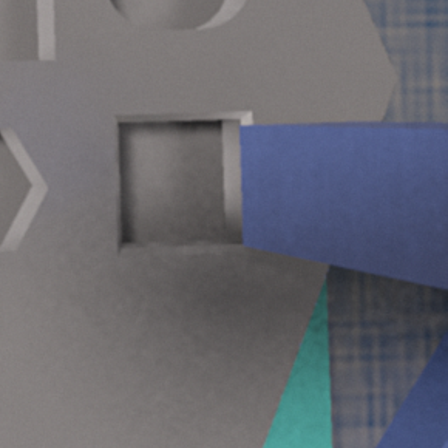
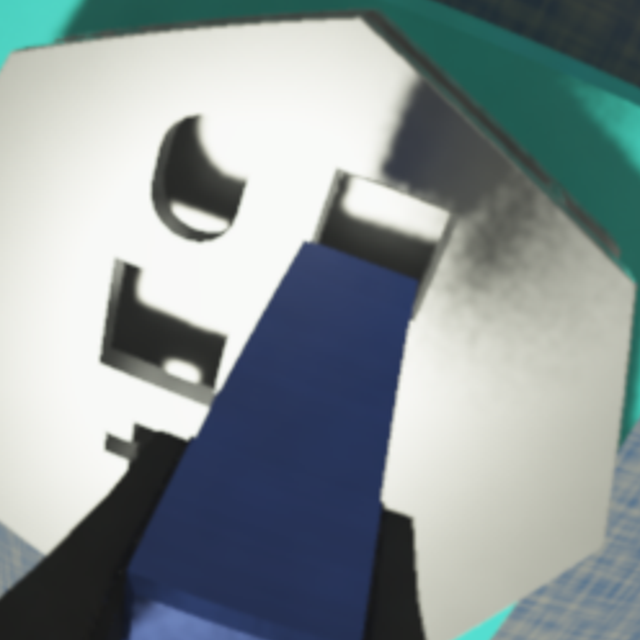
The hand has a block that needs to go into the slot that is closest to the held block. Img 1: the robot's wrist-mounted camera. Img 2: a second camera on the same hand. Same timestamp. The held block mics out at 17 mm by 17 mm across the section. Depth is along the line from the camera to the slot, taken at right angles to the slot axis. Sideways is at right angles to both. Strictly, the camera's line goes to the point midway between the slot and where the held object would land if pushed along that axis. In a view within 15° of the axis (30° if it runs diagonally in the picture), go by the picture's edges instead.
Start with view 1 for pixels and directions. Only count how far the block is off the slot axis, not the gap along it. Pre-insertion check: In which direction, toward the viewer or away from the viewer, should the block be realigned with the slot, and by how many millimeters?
Toward the viewer, 1 mm
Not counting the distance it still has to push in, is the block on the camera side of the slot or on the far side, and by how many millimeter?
On the far side, 1 mm.
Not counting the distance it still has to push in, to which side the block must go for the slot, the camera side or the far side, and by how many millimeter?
To the camera side, 1 mm.
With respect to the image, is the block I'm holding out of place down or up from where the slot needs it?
up
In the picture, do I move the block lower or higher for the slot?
Move it lower in the picture.
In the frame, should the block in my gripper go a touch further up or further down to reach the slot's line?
down
